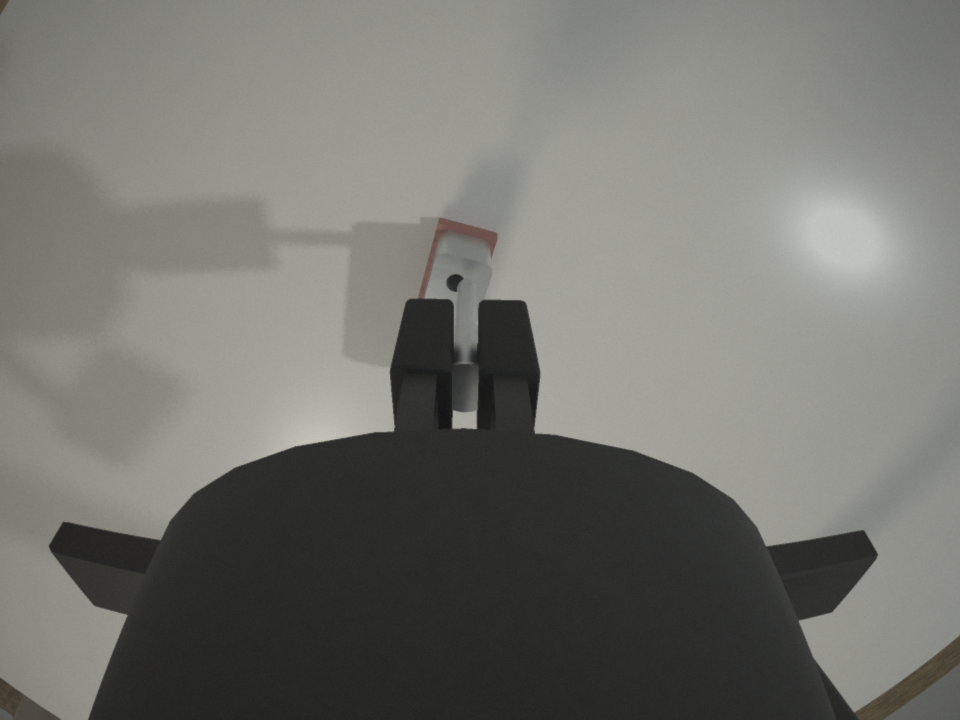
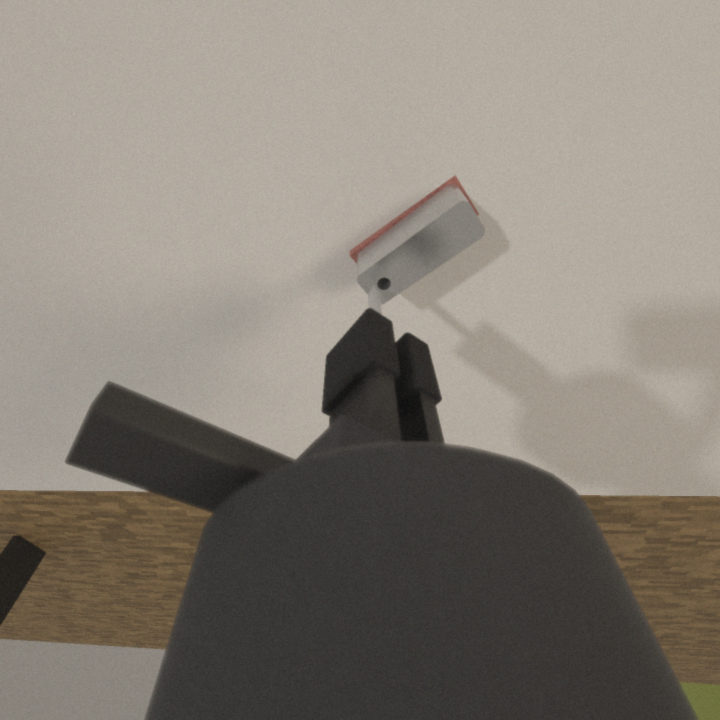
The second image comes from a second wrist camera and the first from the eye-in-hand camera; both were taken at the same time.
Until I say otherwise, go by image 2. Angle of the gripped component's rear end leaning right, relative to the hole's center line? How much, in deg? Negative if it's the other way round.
-1
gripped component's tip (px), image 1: [467, 277]
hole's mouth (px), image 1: [455, 283]
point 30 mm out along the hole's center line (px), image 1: [452, 330]
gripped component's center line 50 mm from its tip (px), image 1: [465, 363]
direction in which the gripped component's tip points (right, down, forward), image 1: [-0.02, -0.50, 0.87]
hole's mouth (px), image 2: [384, 283]
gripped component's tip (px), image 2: [374, 286]
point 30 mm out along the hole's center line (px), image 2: [388, 323]
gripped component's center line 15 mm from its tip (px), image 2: [374, 305]
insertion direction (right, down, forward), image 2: [-0.01, -0.63, 0.78]
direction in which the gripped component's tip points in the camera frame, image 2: [0.01, -0.65, 0.76]
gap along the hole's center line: 2 mm
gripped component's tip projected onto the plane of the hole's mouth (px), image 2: [373, 284]
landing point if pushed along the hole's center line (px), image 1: [467, 275]
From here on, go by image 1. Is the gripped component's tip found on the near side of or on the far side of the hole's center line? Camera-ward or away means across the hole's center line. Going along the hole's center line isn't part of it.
near side
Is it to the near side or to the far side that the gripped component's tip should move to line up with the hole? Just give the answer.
far side
